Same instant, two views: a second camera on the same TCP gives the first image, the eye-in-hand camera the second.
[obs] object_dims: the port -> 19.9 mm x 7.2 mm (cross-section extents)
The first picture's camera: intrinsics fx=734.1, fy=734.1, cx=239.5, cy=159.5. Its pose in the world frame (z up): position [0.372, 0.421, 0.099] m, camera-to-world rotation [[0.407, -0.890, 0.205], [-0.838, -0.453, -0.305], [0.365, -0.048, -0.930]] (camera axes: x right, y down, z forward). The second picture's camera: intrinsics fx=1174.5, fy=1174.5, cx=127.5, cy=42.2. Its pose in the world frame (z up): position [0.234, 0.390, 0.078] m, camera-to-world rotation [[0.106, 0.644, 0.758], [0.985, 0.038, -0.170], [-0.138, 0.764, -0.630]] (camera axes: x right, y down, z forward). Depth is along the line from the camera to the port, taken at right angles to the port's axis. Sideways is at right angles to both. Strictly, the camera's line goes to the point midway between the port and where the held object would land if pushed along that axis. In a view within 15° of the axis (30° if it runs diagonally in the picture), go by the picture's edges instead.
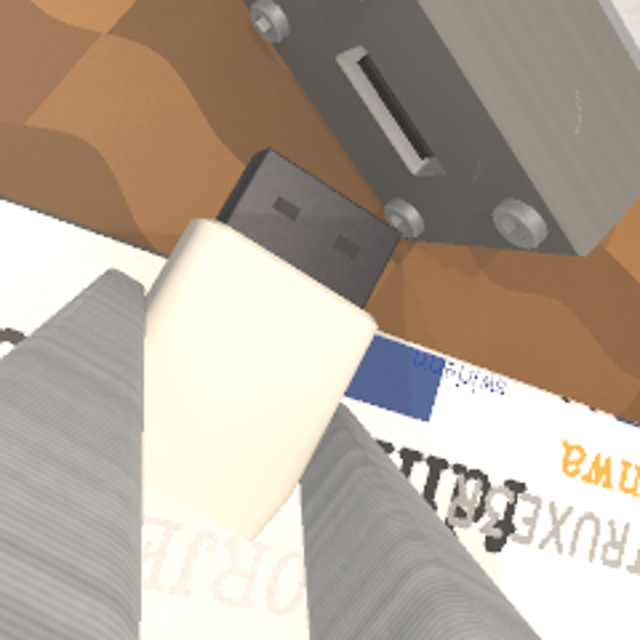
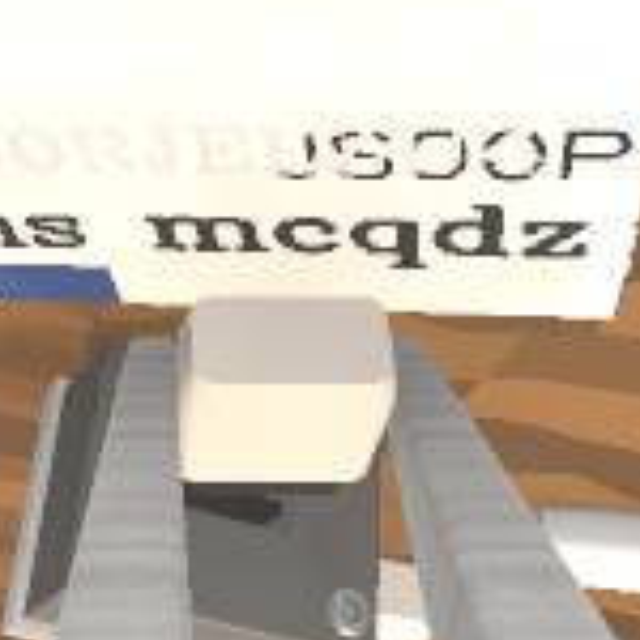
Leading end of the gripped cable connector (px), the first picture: (327, 192)
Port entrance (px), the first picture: (389, 114)
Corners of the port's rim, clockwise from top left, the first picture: (333, 55), (362, 45), (447, 174), (414, 176)
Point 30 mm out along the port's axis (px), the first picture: (216, 264)
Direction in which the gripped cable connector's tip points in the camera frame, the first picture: [0.50, -0.84, 0.22]
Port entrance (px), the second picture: (233, 493)
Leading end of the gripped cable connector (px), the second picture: (261, 469)
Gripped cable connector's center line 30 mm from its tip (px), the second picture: (283, 370)
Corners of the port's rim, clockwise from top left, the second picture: (172, 451), (297, 485), (295, 535), (166, 501)
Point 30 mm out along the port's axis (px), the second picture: (331, 428)
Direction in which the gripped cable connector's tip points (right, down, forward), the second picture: [0.00, 0.65, 0.76]
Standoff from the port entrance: 13.8 mm
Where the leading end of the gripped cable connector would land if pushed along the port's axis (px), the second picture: (219, 496)
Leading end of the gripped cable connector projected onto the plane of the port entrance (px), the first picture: (402, 126)
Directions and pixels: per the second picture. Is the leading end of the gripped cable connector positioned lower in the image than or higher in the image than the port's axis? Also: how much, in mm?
Lower, 0.7 mm
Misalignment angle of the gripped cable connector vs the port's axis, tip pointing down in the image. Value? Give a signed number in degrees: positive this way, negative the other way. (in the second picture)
4.0
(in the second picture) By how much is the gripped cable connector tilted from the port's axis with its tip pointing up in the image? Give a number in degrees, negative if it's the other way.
-4.0
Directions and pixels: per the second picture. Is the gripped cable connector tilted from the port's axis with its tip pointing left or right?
Right
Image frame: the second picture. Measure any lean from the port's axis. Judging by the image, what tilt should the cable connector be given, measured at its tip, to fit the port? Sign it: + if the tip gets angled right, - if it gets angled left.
-19.7°
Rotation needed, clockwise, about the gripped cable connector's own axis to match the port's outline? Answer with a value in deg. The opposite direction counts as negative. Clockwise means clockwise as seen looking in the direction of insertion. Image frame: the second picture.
7.7
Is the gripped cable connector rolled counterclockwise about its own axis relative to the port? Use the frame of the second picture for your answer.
Yes
